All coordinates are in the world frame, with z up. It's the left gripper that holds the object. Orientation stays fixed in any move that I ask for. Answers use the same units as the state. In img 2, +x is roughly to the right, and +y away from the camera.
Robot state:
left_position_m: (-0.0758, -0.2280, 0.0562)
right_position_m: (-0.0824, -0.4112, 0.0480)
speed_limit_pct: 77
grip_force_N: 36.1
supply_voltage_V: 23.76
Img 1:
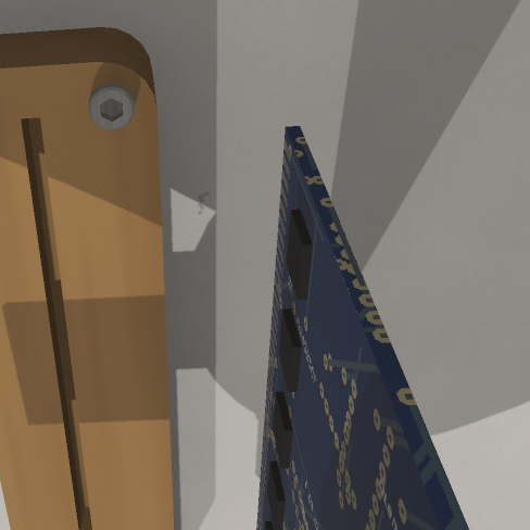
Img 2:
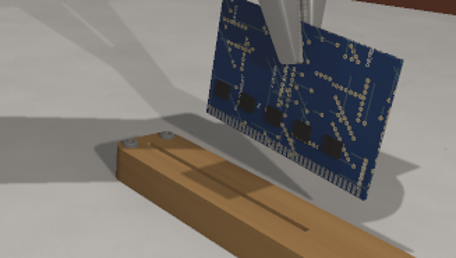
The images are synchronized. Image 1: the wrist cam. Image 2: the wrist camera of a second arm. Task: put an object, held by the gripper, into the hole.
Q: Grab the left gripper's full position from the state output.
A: (-0.0758, -0.2280, 0.0562)
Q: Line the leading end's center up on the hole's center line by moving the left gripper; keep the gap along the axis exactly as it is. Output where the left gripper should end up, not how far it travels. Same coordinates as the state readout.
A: (-0.0976, -0.2491, 0.0562)
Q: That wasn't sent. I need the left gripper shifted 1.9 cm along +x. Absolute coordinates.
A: (-0.0568, -0.2280, 0.0562)
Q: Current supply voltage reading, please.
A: 23.76 V
